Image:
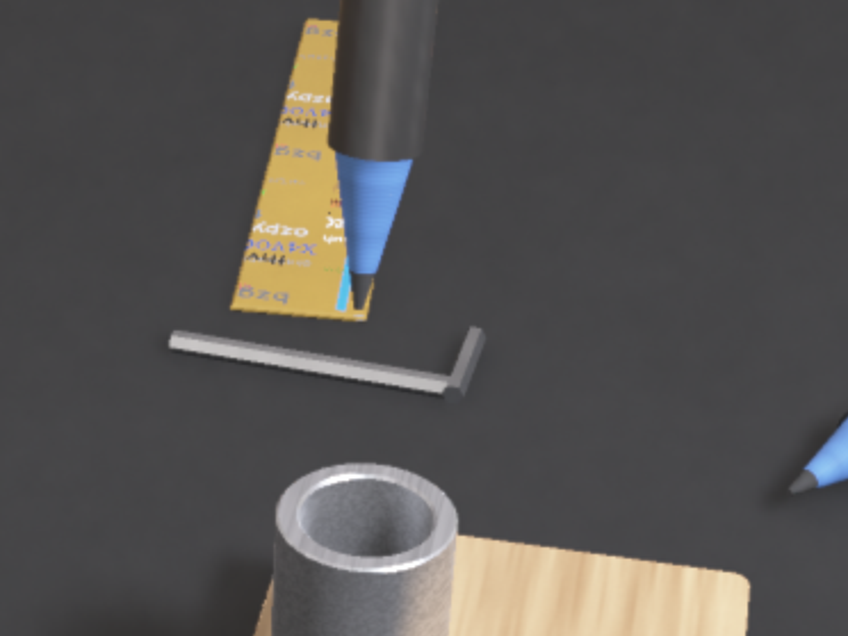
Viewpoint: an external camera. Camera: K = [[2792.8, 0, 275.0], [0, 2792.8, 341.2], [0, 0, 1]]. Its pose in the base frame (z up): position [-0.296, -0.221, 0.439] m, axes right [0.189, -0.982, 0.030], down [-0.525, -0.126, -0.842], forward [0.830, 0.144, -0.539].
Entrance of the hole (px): (366, 514)
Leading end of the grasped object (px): (358, 308)
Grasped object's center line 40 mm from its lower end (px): (385, 39)
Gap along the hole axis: 38.2 mm
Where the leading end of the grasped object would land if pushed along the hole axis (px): (346, 523)
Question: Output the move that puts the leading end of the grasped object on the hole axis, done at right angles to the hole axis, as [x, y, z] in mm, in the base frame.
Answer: [2.8, -2.6, 0.0]
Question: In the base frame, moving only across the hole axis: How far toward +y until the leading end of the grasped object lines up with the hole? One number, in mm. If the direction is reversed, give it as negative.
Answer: -2.6
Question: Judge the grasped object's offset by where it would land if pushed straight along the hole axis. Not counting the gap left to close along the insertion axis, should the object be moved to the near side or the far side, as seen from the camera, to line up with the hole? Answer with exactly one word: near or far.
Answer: far
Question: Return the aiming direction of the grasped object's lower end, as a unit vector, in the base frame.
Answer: [-0.20, 0.02, -0.98]
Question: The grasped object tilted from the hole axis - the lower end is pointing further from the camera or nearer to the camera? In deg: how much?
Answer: Nearer, 11 deg
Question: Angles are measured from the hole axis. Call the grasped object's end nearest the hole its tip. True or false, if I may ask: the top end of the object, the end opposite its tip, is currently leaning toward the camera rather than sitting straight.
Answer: False
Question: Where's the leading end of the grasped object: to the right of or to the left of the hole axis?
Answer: Left
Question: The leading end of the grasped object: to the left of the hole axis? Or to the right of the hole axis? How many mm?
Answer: Left, 2.9 mm
